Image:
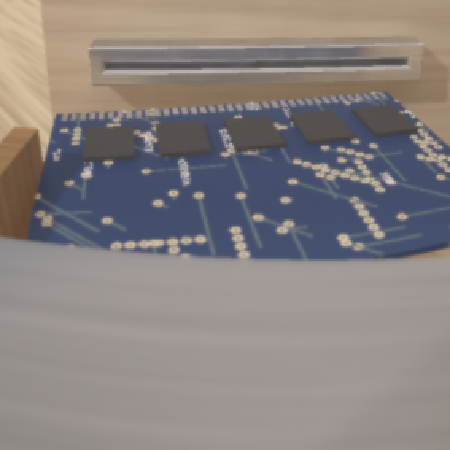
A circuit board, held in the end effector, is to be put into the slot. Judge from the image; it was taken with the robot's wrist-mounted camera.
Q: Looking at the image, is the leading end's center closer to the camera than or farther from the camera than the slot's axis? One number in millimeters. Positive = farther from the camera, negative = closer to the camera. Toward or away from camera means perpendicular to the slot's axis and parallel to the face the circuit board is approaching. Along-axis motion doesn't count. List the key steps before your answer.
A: Leading end at (228, 107), slot at (259, 65)
Gap along the axis ≈ 15.1 mm
Pushed straight in, it lands at (226, 82)
Its miss has a component of 11.1 px farther from the camera
Scale that way ≈ 3.8 px/mm
Offset = 11.1 / 3.8 = 2.9 mm
=> 2.9
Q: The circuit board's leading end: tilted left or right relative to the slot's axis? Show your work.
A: Leading end at (228, 107)
50 mm back along its center line: (286, 237)
If it were straight, that would be at (241, 244)
The difference has a component of 46.3 px right
At about 6.87 px/mm, that's 46.3 / 6.87 = 6.7 mm
Its back end leans asin(6.7 / 50) = 8° that way, so its leading end points left
=> Left
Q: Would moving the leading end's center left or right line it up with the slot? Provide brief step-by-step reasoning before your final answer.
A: Leading end at (228, 107), slot at (259, 65)
Gap along the axis ≈ 15.1 mm
Pushed straight in, it lands at (226, 82)
Its miss has a component of 36.0 px left
Scale that way ≈ 4.07 px/mm
Offset = 36.0 / 4.07 = 8.8 mm
=> Right
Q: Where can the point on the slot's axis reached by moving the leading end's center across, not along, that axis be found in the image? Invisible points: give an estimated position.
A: (265, 88)
